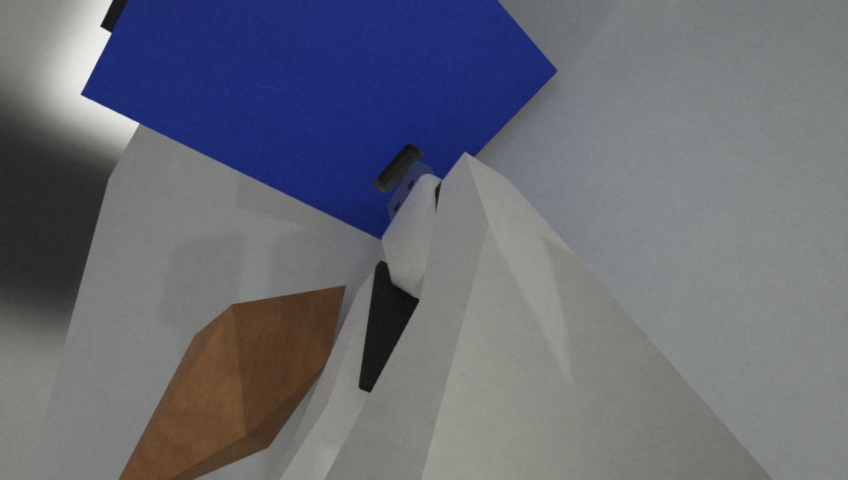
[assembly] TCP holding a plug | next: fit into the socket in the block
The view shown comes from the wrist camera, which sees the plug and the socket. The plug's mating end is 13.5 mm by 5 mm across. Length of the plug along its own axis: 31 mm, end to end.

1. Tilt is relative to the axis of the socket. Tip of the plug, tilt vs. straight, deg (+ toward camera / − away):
-9°

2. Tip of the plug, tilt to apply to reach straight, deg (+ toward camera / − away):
9°

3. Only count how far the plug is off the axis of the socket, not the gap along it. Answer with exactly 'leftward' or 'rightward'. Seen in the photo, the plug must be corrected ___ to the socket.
leftward

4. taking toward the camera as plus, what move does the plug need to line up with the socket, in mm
+1 mm

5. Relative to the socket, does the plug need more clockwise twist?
Yes.

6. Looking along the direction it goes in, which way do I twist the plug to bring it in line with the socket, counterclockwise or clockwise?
Twist it 10° clockwise.

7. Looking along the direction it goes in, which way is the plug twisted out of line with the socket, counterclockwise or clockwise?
It's twisted 10° counterclockwise out of line.
